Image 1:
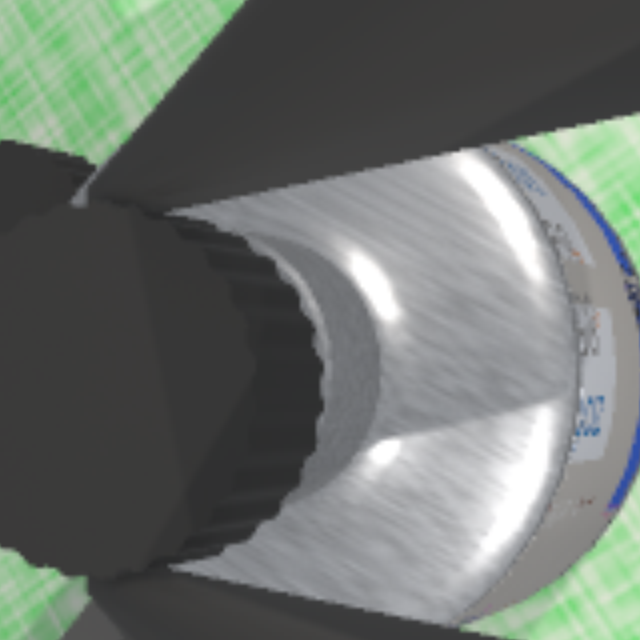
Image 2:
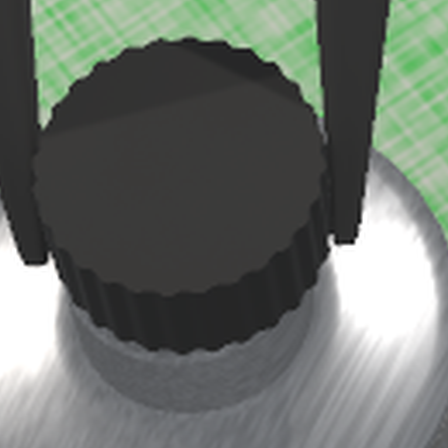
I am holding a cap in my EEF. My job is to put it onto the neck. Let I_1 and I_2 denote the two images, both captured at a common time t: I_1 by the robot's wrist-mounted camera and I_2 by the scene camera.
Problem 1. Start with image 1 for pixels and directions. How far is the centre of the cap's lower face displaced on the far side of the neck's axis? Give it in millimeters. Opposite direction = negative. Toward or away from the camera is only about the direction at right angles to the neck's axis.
0.1
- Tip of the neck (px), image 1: (190, 371)
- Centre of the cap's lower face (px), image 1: (160, 390)
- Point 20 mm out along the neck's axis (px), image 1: (112, 369)
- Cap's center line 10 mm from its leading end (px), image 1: (120, 390)
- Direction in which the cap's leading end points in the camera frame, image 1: [0.52, 0.00, 0.86]
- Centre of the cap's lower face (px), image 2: (192, 224)
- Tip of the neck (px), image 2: (182, 250)
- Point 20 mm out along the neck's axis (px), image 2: (167, 186)
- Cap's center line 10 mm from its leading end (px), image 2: (185, 192)
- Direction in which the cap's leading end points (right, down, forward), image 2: [0.03, 0.52, 0.85]
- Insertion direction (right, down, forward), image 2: [0.03, 0.52, 0.85]
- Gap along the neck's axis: 7.9 mm
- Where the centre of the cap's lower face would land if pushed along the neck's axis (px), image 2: (198, 249)
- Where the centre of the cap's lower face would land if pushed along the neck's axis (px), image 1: (189, 390)
